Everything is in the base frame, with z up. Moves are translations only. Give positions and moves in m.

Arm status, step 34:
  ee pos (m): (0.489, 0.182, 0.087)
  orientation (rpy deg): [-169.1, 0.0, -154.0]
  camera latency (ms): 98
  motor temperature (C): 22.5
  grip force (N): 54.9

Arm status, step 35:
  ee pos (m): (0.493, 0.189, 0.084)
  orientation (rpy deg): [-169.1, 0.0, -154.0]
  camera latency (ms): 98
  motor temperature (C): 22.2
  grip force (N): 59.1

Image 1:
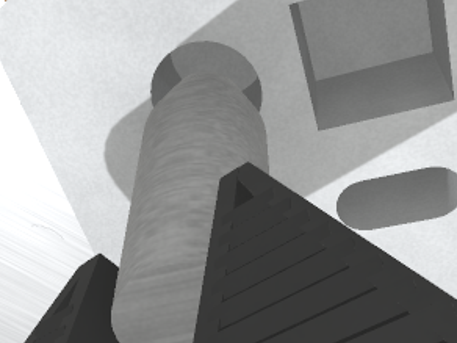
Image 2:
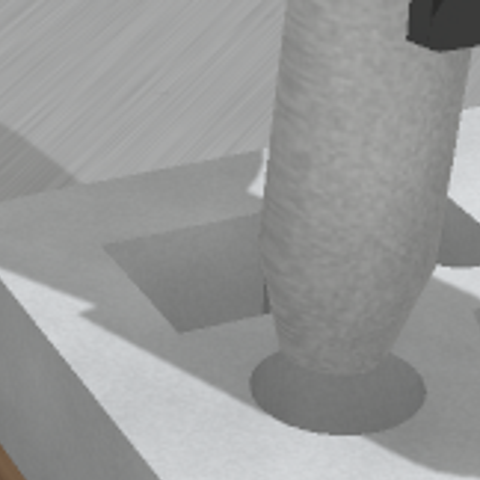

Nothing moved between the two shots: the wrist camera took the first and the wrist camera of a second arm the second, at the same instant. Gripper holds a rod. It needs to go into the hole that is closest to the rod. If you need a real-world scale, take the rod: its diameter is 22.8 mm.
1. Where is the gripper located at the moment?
(0.493, 0.189, 0.084)

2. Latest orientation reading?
[-169.1, 0.0, -154.0]
